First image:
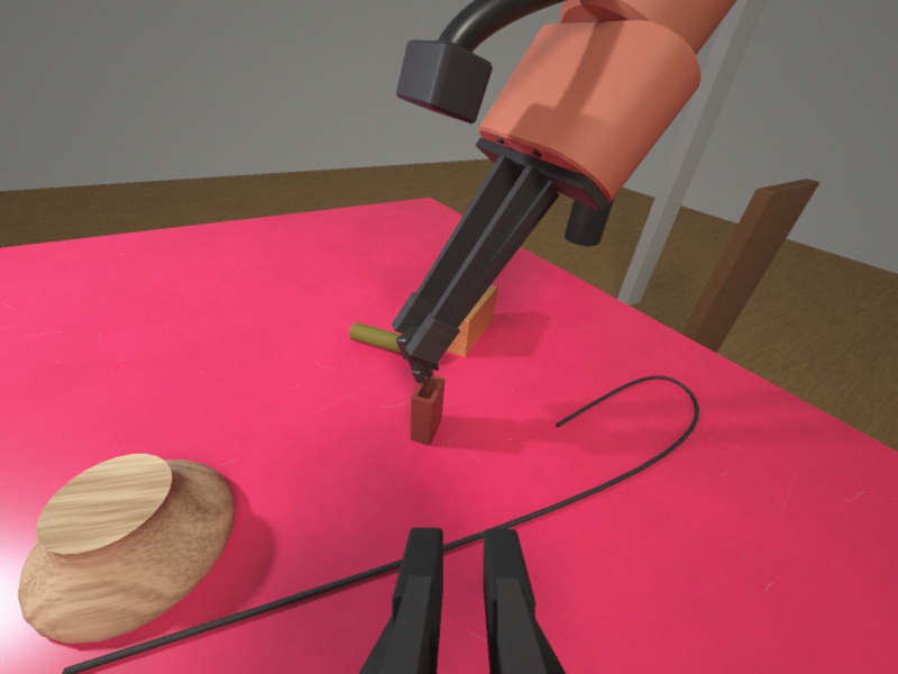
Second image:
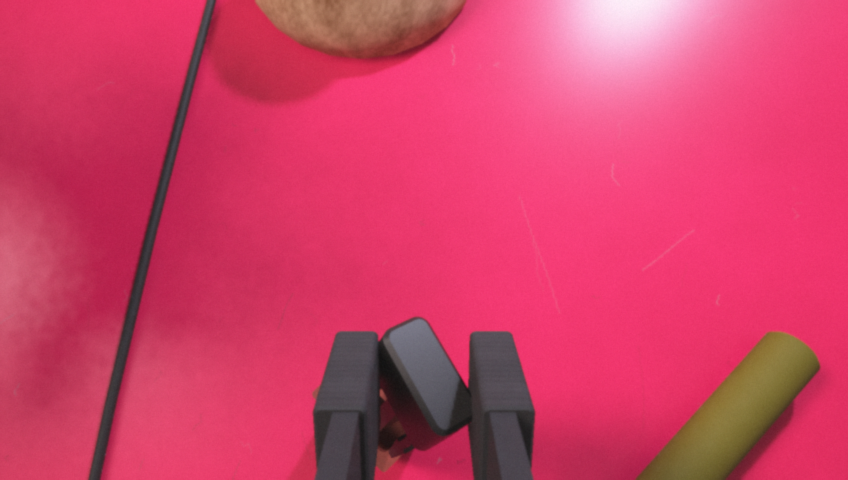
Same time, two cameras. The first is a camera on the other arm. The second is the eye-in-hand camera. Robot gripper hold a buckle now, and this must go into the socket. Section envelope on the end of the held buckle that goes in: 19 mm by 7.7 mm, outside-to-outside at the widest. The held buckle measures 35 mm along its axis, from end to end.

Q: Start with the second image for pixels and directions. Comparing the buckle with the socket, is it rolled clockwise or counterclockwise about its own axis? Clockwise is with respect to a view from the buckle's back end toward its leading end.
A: clockwise
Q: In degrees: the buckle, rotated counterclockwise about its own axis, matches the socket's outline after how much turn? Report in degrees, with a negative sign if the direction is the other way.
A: 16
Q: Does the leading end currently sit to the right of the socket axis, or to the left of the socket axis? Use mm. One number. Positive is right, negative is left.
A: 5.1
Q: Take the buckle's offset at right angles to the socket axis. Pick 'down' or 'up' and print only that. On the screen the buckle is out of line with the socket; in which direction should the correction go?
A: up
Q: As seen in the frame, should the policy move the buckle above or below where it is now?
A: Above
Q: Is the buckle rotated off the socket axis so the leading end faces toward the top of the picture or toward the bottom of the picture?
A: down
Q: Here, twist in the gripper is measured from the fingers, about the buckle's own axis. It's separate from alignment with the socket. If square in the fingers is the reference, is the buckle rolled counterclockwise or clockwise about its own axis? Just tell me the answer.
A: counterclockwise
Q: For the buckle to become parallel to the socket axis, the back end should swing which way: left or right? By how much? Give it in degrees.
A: 17° left
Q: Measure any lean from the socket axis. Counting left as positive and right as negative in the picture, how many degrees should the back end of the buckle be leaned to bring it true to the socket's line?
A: 17°
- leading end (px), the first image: (428, 375)
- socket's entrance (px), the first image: (428, 387)
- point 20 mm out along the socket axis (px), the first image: (430, 364)
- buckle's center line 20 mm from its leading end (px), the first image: (418, 350)
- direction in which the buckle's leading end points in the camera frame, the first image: [0.28, 0.86, 0.43]
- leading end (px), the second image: (387, 417)
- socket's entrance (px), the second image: (368, 410)
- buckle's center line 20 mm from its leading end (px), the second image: (410, 394)
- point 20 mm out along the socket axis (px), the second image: (360, 410)
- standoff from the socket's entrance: 5.9 mm
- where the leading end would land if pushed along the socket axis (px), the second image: (389, 417)
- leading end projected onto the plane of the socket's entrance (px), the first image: (427, 382)
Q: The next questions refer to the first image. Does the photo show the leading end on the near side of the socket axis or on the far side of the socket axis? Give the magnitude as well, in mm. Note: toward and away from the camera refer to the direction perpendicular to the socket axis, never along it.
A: 5.3 mm to the far side
